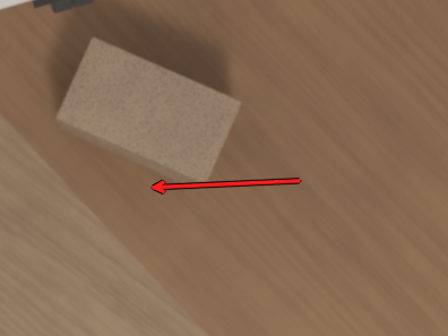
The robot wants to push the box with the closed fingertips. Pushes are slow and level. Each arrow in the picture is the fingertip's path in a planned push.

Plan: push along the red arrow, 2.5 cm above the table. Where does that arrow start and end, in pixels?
From (298, 180) to (154, 187)

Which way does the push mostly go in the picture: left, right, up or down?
left

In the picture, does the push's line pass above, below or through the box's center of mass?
Below it

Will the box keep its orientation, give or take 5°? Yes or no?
No
